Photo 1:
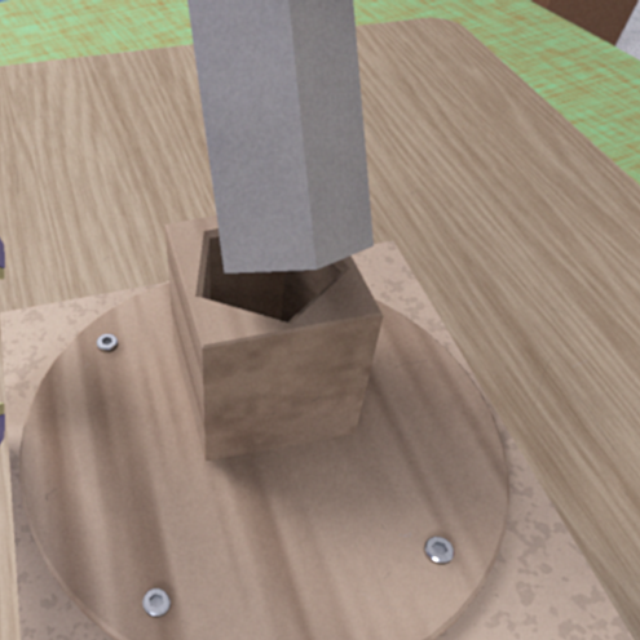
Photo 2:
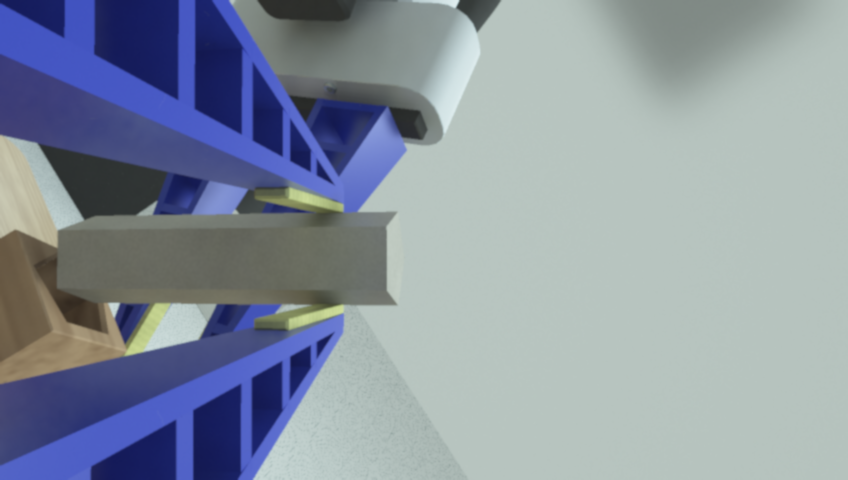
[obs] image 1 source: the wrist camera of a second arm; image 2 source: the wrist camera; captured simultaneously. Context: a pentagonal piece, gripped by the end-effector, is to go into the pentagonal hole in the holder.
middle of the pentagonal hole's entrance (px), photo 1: (265, 264)
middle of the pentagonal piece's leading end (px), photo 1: (292, 255)
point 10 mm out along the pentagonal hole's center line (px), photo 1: (268, 218)
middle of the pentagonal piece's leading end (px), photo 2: (85, 259)
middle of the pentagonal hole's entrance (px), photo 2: (75, 293)
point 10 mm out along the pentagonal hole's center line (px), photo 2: (110, 272)
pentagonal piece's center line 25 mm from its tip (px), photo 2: (177, 259)
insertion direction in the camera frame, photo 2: [-0.85, 0.53, -0.05]
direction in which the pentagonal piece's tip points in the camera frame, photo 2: [-0.99, 0.01, 0.15]
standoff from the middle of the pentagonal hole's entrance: 6.6 mm
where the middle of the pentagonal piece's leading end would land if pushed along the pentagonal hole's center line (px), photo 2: (62, 273)
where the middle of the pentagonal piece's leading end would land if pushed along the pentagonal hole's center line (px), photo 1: (289, 285)

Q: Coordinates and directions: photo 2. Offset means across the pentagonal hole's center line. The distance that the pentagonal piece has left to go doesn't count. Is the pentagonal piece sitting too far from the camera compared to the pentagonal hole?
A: Yes

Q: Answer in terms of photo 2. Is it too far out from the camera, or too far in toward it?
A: Too far out from the camera, 1.2 mm.

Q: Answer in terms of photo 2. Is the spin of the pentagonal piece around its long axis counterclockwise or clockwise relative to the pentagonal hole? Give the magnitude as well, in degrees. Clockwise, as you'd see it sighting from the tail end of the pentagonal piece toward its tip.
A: 0°

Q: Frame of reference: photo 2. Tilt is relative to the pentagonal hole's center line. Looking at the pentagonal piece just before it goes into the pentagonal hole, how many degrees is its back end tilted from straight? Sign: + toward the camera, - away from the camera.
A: +21°

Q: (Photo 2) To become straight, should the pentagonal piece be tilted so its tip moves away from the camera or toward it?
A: It should be tilted so its tip moves toward the camera.

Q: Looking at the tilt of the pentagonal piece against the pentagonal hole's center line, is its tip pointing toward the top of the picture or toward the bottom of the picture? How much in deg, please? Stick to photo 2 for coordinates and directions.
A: 27° up

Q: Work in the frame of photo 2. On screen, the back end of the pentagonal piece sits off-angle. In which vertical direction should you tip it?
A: Up

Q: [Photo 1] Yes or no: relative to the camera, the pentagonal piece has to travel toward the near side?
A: No

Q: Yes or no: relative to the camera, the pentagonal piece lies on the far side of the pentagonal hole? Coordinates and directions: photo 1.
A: No
